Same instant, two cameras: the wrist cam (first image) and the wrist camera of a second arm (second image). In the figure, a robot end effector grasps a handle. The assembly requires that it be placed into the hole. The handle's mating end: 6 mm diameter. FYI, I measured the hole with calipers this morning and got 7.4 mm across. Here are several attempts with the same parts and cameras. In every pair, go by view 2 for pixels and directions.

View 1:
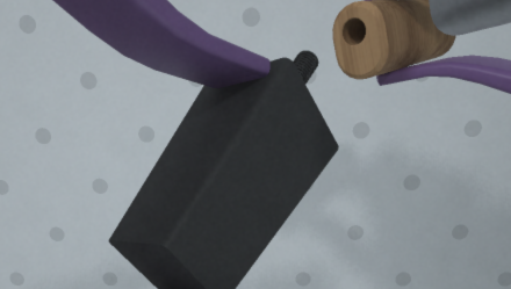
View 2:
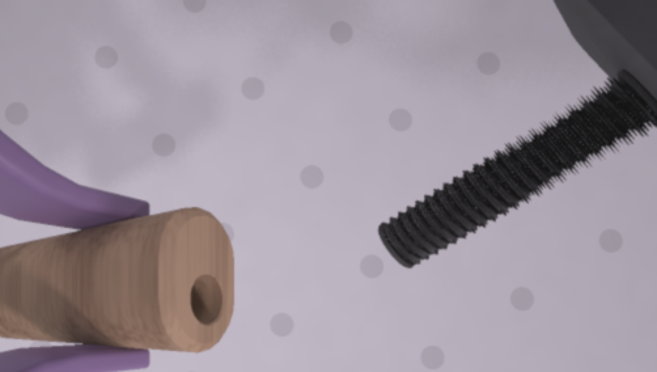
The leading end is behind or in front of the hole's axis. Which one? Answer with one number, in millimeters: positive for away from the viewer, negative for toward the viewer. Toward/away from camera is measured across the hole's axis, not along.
1
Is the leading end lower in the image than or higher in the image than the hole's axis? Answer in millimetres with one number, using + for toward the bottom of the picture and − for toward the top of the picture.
-5
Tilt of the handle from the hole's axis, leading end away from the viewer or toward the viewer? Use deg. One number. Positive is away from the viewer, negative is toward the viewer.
-3.6

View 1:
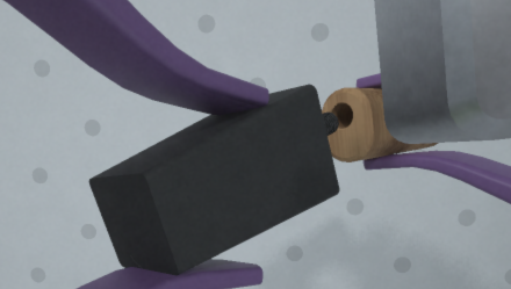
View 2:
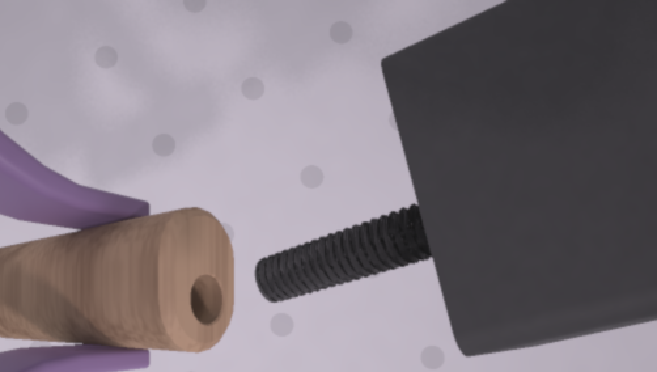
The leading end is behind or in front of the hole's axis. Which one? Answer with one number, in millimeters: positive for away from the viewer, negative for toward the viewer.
-3
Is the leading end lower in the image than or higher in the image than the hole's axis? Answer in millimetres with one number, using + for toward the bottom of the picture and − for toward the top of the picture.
-2
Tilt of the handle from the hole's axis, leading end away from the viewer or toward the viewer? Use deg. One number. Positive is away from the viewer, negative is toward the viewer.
-1.8

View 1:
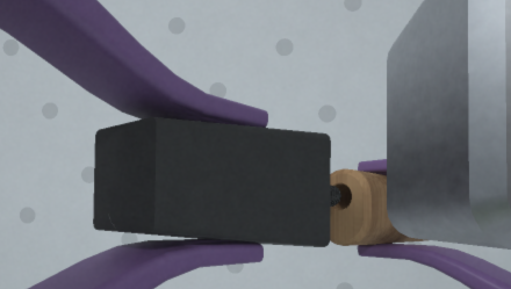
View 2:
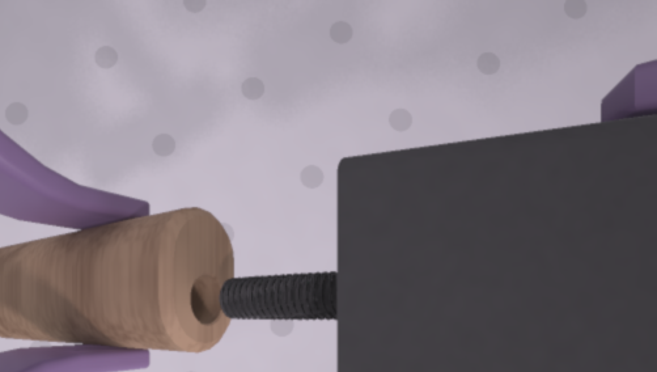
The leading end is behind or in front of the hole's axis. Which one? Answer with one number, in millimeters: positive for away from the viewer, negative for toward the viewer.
0
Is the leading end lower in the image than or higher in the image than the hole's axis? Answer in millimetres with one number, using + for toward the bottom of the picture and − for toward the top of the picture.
0
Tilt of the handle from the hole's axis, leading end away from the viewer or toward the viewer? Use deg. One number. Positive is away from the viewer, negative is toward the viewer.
0.0
